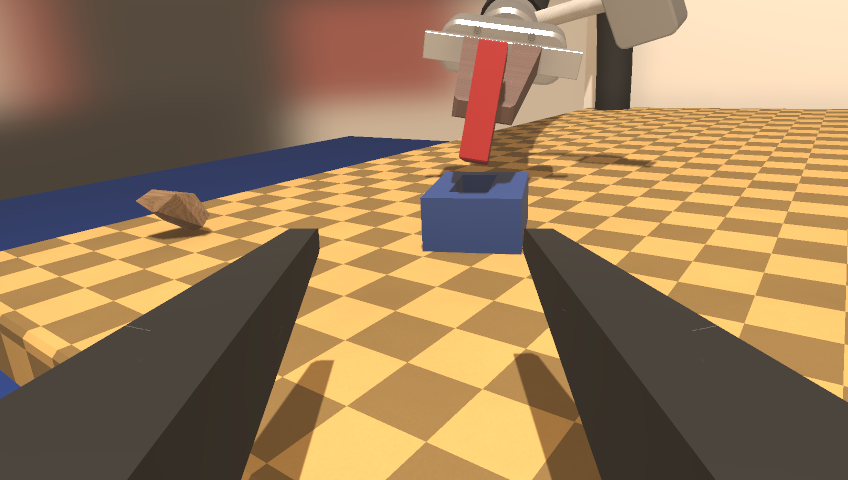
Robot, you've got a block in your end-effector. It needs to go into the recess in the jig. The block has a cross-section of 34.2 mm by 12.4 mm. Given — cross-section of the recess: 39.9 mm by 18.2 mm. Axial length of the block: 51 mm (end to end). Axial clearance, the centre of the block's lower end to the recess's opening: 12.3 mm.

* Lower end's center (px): (474, 162)
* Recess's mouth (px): (474, 182)
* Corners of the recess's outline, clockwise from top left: (462, 174), (497, 174), (488, 192), (448, 192)
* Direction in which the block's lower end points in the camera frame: [-0.16, 0.98, 0.11]
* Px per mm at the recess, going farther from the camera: 0.4
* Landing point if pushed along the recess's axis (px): (474, 188)

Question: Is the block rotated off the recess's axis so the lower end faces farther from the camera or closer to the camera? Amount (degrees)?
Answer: Closer, 12 deg

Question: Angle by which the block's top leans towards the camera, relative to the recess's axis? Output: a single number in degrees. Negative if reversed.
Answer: -12

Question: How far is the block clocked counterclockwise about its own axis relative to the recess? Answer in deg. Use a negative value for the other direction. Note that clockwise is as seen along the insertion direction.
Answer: 5

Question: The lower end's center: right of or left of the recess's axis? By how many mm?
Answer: Right, 0.1 mm

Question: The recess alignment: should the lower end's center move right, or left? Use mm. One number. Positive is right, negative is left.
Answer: -0.1

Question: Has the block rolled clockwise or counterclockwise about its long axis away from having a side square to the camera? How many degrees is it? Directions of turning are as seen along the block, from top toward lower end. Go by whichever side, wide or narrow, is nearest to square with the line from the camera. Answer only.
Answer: Clockwise, 3 deg

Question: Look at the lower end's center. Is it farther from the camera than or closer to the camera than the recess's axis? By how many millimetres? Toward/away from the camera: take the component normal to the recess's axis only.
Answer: Can't tell exactly from this view: somewhere between 16.0 mm closer and 6.0 mm closer. A closer look or another angle would help.

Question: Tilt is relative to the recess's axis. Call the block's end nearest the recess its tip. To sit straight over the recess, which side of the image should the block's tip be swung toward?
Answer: Right

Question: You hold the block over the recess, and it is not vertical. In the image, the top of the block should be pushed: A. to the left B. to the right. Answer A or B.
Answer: A
